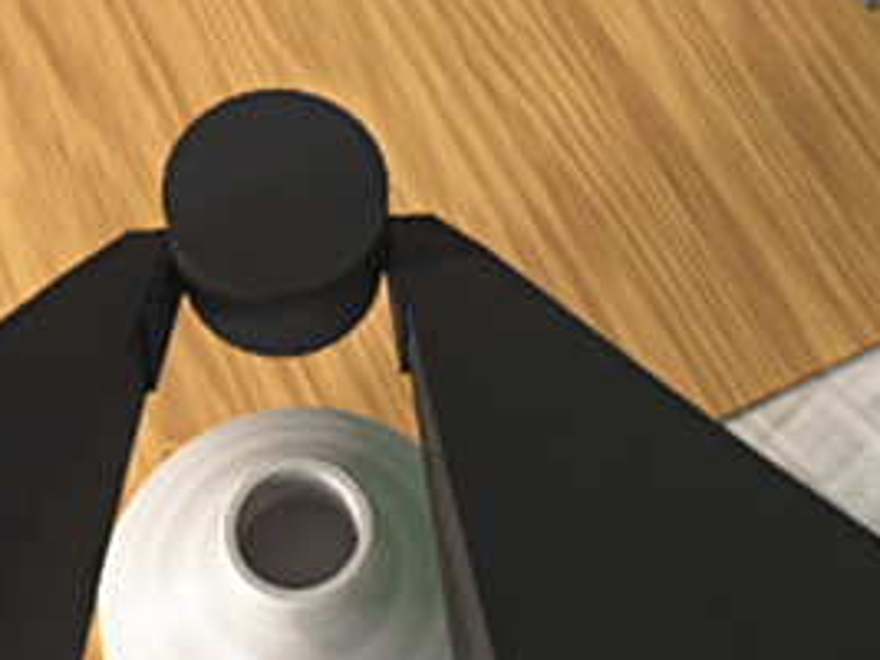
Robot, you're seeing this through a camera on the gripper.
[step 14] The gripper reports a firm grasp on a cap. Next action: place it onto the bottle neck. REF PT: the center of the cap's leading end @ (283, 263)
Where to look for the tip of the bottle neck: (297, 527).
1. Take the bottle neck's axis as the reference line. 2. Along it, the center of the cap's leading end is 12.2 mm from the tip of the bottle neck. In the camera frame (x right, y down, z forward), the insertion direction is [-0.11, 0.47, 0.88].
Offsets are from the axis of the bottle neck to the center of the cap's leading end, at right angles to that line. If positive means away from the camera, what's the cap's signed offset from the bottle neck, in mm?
+30.7 mm
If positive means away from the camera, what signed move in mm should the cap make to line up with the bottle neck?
-30.7 mm
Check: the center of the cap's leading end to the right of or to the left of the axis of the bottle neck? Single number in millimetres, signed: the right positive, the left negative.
-0.5
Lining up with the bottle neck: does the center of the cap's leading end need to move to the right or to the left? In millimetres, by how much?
Right, 0.5 mm
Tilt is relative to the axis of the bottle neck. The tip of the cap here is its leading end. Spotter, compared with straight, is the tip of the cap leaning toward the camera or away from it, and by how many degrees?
Away from the camera, 4.7°
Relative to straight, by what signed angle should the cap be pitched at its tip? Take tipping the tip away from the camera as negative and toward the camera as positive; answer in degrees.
+4.7°
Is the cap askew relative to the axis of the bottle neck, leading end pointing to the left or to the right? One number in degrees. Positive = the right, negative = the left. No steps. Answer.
1.1
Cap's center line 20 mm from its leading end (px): (277, 198)
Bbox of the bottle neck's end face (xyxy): [220, 454, 374, 604]
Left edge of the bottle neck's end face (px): (220, 533)
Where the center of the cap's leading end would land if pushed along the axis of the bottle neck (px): (285, 303)
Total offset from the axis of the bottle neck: 30.7 mm
